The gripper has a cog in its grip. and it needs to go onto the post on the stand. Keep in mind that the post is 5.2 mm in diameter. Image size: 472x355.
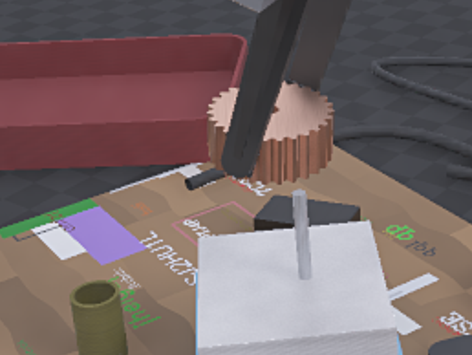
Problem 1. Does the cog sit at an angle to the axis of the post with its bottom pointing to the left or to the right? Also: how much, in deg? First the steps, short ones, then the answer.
Bottom at x=270, y=152
10 mm back along its center line: x=270, y=128
If it were straight, that would be at x=268, y=127
The difference has a component of 2.1 px to the right
At about 2.76 px/mm, that's 2.1 / 2.76 = 0.8 mm
Its rear end leans asin(0.8 / 10) = 5° that way, so its bottom points to the left
Final answer: 5 degrees left

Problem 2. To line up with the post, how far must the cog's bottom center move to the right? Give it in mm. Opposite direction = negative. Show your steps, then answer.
Bottom at x=270, y=152, post at x=298, y=192
Gap along the axis ≈ 20.3 mm
Pushed straight on, it lands at x=275, y=201
Its miss has a component of 24.5 px to the left
Scale that way ≈ 2.68 px/mm
Offset = 24.5 / 2.68 = 9.1 mm
Final answer: 9.1

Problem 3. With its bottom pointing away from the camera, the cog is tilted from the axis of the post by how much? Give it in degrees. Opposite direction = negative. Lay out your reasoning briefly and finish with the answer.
Bottom at x=270, y=152
10 mm back along its center line: x=270, y=128
If it were straight, that would be at x=268, y=127
The difference has a component of 0.9 px nearer to the camera
At about 1.16 px/mm, that's 0.9 / 1.16 = 0.8 mm
Its rear end leans asin(0.8 / 10) = 5° that way, so its bottom points further from the camera
Final answer: 5

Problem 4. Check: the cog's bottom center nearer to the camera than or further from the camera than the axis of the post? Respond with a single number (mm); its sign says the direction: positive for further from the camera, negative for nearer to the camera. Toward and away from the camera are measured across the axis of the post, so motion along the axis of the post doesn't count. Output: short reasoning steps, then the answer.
Bottom at x=270, y=152, post at x=298, y=192
Gap along the axis ≈ 20.3 mm
Pushed straight on, it lands at x=275, y=201
Its miss has a component of 6.4 px nearer to the camera
Scale that way ≈ 1.26 px/mm
Offset = 6.4 / 1.26 = 5.1 mm
Final answer: -5.1
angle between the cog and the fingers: 15 degrees
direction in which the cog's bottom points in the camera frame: [-0.01, 0.90, 0.44]
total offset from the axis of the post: 10.5 mm
